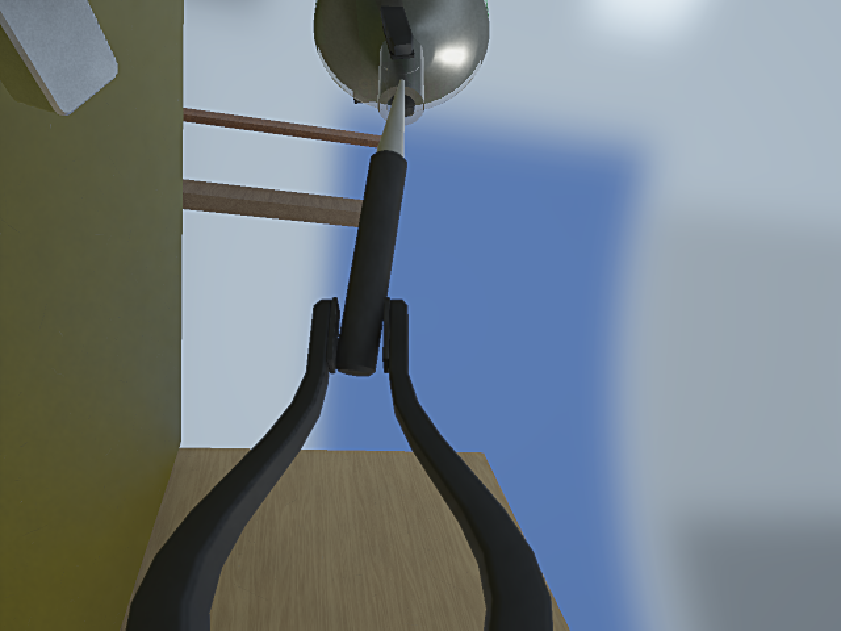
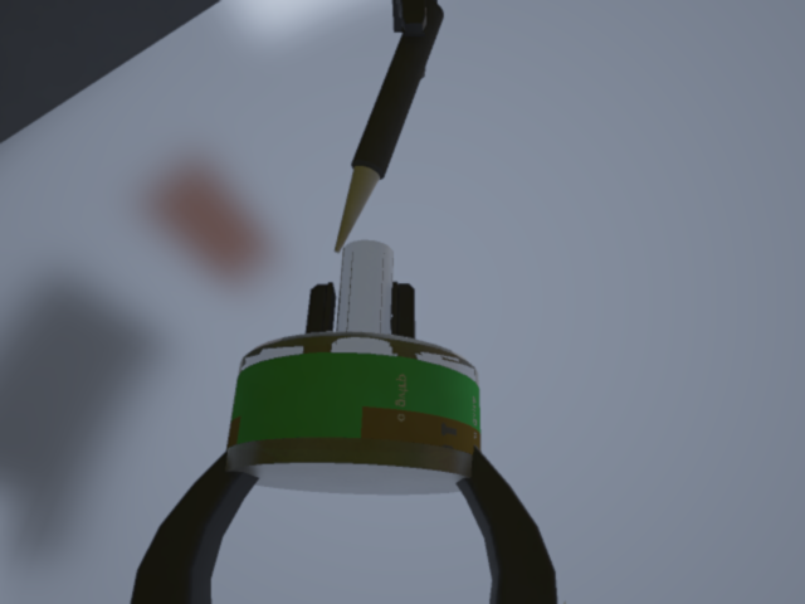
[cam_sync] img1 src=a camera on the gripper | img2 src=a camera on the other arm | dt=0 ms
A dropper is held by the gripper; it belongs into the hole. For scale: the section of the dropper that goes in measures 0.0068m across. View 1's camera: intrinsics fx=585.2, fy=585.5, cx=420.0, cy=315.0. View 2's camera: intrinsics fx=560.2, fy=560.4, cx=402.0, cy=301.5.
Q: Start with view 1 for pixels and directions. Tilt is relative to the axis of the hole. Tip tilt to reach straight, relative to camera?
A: 17° away from the camera.

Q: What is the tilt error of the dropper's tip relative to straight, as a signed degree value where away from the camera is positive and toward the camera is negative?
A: -17°
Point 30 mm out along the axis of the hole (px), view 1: [400, 191]
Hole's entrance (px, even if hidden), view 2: [368, 253]
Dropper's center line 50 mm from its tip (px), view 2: [403, 78]
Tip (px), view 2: [336, 252]

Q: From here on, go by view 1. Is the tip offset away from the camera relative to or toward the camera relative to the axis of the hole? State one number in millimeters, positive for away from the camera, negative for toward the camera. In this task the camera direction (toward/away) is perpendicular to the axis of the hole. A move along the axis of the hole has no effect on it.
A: -7.5

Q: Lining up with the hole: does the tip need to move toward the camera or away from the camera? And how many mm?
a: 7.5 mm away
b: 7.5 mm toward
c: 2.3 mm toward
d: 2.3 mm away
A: a
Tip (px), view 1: [402, 81]
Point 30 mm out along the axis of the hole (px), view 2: [374, 150]
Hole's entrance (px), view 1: [401, 106]
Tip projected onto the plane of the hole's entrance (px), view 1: [402, 80]
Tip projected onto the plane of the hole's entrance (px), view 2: [336, 253]

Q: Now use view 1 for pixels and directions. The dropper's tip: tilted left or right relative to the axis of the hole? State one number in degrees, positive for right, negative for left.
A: +7

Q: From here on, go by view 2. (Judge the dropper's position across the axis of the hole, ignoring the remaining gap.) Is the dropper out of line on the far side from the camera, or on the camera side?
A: On the far side from the camera, 1.5 mm.

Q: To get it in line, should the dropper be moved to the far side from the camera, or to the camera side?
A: To the camera side, 1.5 mm.
